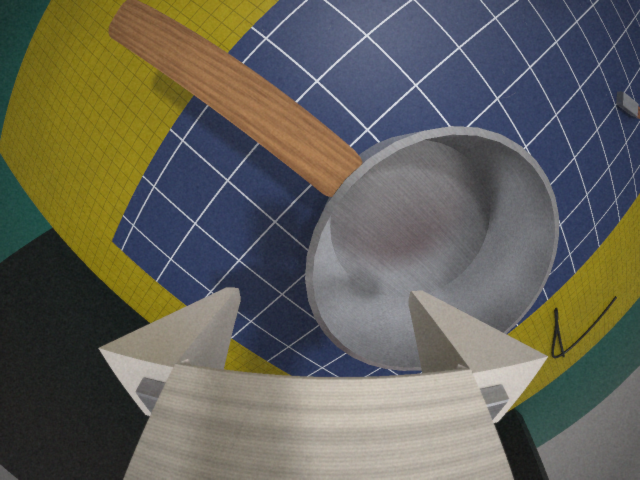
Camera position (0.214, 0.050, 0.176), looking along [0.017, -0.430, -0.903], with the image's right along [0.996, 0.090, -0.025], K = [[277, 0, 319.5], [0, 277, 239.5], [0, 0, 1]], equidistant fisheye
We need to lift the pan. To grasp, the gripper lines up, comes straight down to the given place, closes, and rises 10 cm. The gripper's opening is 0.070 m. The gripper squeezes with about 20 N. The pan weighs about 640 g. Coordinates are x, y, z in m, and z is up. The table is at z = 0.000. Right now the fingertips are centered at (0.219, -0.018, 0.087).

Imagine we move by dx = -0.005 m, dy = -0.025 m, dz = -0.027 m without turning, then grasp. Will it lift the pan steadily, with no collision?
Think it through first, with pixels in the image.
Open fingertips: (247, 300) and (376, 303)
Their height above the table: 0.060 m
Way in: clear.
The fingers overlap it by 0.008 m from their tips.
Width at the pads: 0.006 m
Once gripped, the pads press on it about 10° from head-on.
Weight: about 640 g
Center of mass: (417, 233), 0.066 m horizontally from the middle of where it's gripped
That's more twist than the pads can resist.
Answer: No.
